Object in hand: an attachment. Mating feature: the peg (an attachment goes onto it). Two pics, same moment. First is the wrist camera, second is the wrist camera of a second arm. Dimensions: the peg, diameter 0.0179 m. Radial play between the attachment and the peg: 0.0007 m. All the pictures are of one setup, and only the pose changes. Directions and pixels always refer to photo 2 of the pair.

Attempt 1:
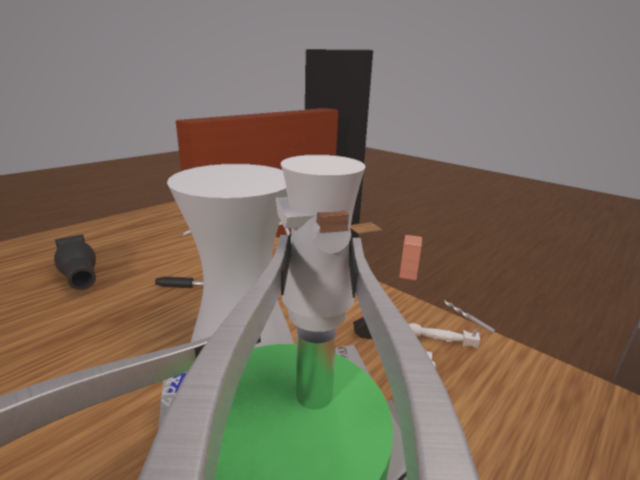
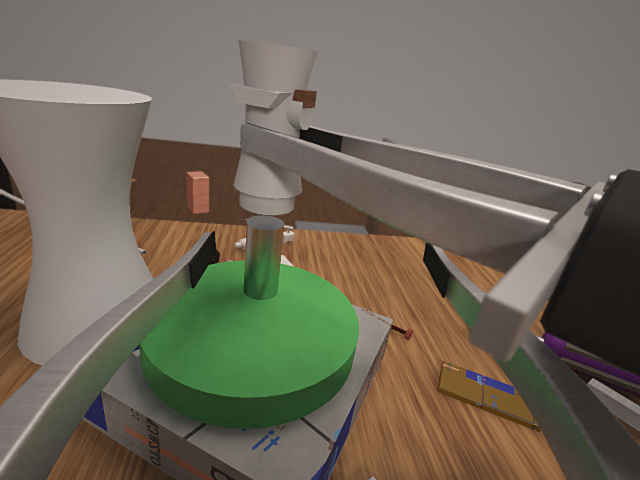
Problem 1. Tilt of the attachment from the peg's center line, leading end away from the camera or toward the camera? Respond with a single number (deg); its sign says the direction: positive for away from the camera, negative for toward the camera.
0
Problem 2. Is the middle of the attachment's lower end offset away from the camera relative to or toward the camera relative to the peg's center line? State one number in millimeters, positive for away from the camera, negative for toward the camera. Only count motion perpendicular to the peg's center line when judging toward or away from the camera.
0.0
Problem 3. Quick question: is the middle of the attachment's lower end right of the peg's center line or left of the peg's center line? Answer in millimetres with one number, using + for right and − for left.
0.0
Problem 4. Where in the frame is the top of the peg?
(265, 222)
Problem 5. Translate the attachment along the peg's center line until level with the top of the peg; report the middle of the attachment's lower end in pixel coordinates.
(265, 222)

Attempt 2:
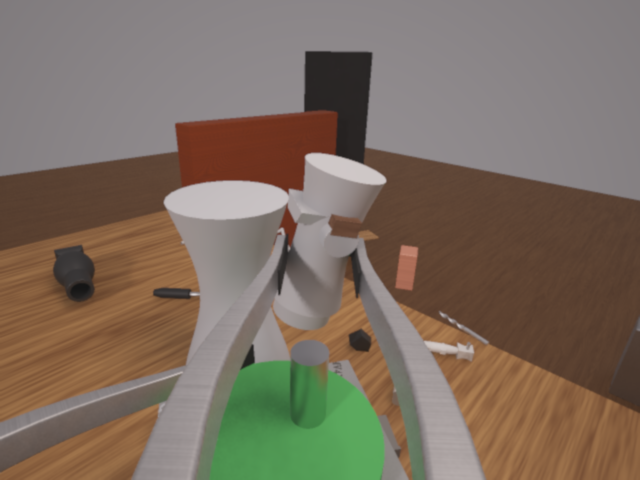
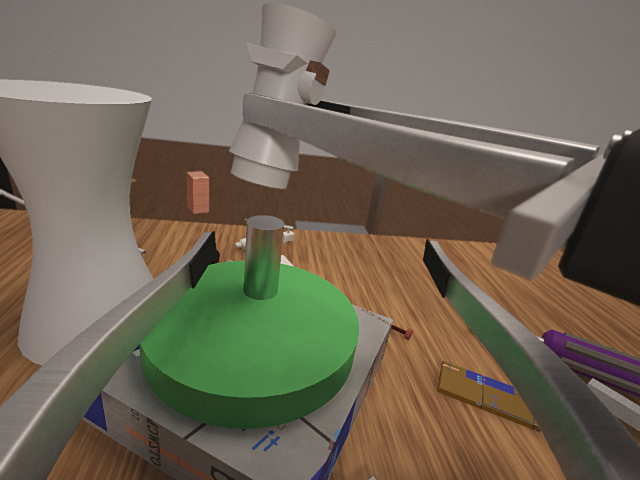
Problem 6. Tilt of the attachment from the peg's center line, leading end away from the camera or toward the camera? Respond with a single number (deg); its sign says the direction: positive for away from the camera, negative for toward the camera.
-9
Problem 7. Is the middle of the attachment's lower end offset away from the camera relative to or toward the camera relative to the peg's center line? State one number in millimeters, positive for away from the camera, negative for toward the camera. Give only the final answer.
-1.6
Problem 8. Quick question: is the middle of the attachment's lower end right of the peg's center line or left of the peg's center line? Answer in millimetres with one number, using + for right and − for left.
-4.4
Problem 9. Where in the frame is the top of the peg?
(265, 222)
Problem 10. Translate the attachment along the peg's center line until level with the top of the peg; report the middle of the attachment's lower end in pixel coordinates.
(256, 223)

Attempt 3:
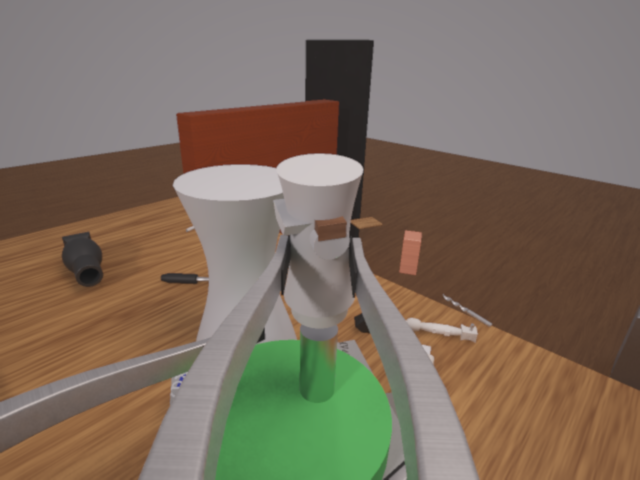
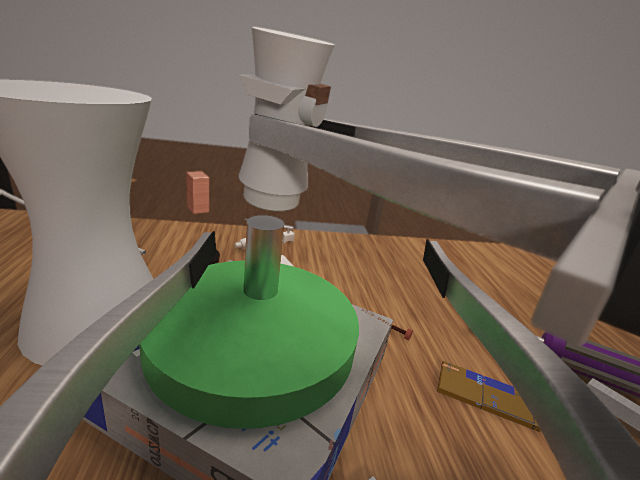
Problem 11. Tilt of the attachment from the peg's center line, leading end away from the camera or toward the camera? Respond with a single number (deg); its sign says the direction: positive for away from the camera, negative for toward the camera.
5
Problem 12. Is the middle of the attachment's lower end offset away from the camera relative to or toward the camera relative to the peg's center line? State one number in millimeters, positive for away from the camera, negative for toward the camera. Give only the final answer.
-2.1
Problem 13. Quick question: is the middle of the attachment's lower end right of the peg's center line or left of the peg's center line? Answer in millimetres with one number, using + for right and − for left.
1.9
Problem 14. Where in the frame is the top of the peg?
(265, 222)
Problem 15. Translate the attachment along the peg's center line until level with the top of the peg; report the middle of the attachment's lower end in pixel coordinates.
(269, 224)

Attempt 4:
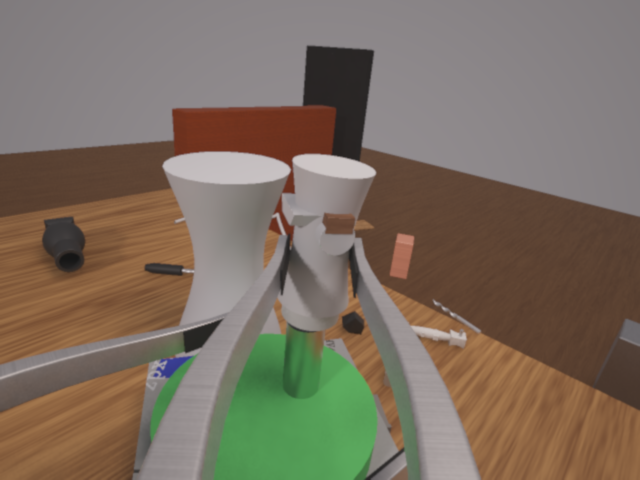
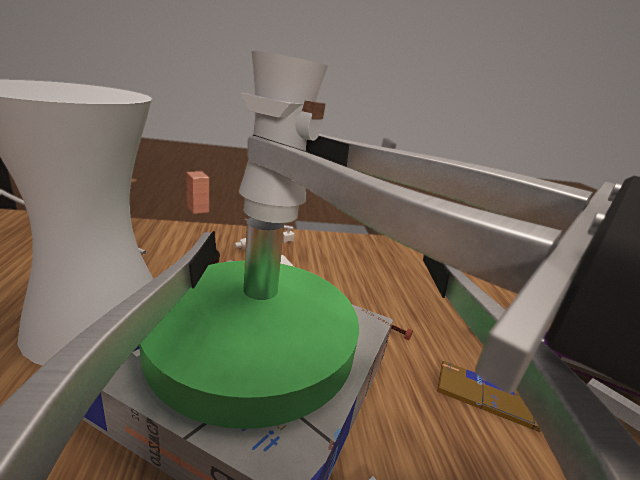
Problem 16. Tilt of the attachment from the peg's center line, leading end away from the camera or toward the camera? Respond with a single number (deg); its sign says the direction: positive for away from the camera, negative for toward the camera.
-2
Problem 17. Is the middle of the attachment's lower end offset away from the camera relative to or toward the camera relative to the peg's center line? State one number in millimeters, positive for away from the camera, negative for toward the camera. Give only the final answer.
-0.5
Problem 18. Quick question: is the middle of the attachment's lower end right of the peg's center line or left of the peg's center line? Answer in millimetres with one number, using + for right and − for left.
2.1
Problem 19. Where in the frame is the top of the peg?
(265, 222)
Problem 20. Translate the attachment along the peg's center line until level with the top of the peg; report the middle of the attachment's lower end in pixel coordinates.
(270, 223)

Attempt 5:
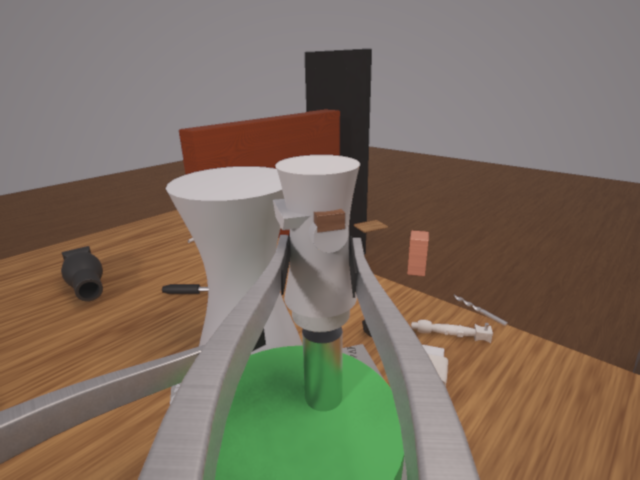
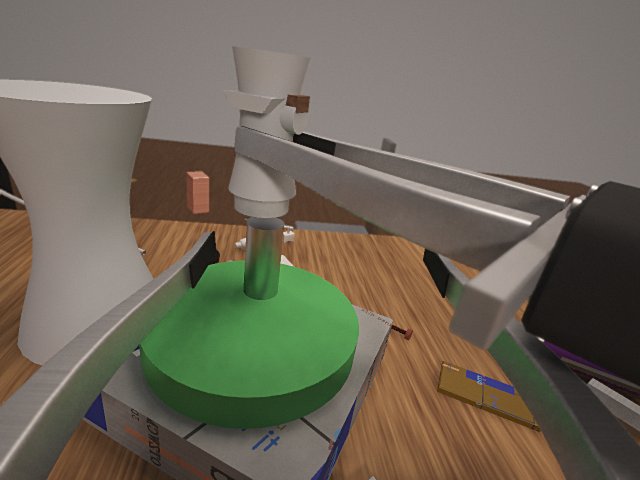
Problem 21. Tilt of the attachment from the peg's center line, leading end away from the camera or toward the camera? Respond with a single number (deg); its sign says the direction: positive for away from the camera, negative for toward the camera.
0
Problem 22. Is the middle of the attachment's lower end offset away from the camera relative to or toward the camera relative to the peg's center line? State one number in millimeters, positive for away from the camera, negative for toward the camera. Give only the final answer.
1.8
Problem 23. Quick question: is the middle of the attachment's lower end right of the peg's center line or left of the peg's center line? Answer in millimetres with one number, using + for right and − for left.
-2.4
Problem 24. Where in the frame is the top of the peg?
(265, 222)
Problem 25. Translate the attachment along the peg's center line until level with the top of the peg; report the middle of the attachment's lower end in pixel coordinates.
(260, 220)

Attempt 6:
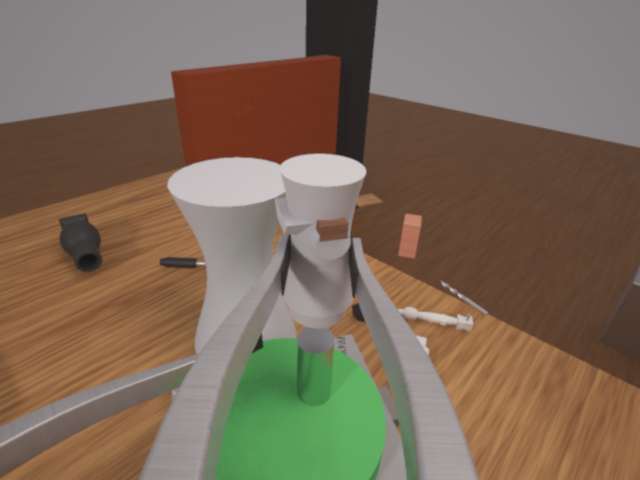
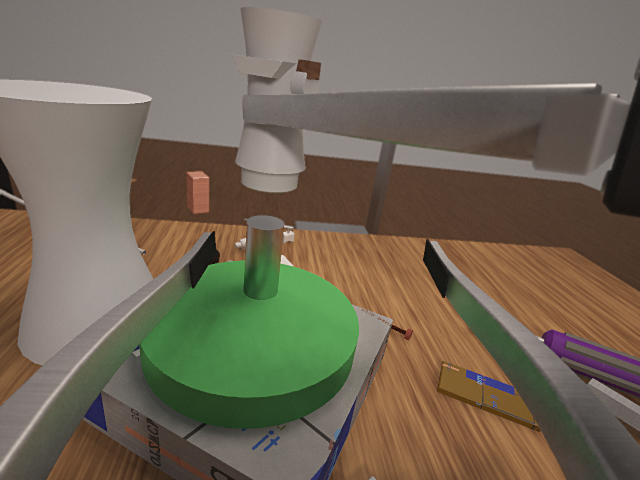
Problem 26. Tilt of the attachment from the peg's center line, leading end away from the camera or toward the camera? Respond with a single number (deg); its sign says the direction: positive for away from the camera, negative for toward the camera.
0
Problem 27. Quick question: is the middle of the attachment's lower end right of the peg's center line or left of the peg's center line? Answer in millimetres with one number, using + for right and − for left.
0.4
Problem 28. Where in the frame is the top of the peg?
(265, 222)
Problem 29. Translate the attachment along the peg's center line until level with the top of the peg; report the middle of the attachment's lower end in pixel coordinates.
(266, 222)
